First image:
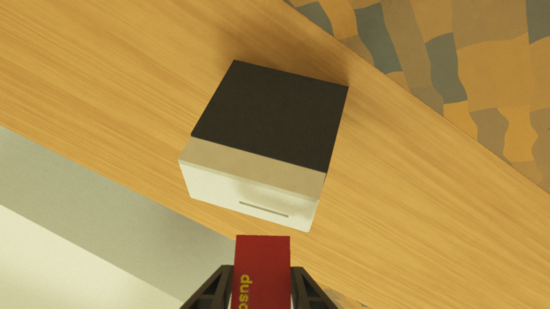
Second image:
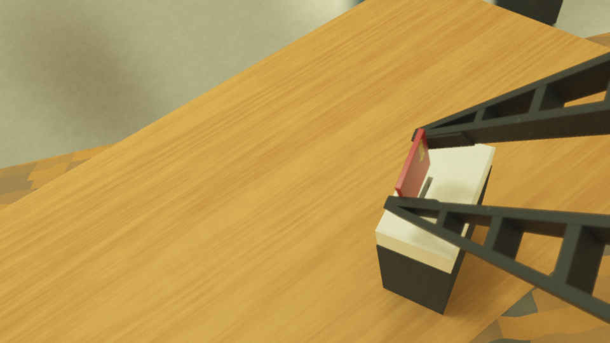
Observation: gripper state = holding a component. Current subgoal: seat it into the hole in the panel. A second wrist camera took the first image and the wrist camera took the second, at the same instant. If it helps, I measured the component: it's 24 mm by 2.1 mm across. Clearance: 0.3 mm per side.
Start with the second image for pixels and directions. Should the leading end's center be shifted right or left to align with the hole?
Right

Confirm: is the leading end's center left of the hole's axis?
Yes

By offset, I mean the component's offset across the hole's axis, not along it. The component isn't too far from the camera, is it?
No, it isn't.

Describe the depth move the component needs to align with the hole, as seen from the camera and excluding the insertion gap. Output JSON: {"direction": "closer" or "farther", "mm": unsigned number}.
{"direction": "farther", "mm": 4}

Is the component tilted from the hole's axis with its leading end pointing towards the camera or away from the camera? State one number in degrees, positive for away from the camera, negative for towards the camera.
15

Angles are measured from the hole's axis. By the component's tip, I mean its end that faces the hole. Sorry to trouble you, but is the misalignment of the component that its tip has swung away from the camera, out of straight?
Yes

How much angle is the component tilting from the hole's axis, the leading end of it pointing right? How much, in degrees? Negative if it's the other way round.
6

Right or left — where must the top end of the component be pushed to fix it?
It must be pushed to the right.

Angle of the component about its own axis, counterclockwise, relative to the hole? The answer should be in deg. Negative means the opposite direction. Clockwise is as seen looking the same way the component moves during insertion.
0
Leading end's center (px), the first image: (263, 235)
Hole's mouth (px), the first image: (263, 209)
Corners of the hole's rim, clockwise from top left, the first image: (238, 200), (288, 215), (288, 217), (239, 203)
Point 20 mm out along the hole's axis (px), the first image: (249, 248)
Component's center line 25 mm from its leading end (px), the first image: (261, 294)
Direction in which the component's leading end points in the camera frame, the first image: [0.01, -0.82, 0.57]
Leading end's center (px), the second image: (418, 188)
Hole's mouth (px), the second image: (421, 197)
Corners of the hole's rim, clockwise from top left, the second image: (428, 176), (433, 177), (414, 219), (408, 217)
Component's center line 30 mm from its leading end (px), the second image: (410, 160)
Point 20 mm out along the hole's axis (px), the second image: (422, 170)
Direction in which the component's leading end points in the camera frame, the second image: [0.36, 0.37, 0.86]
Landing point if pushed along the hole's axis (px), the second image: (418, 203)
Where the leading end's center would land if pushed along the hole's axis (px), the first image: (271, 211)
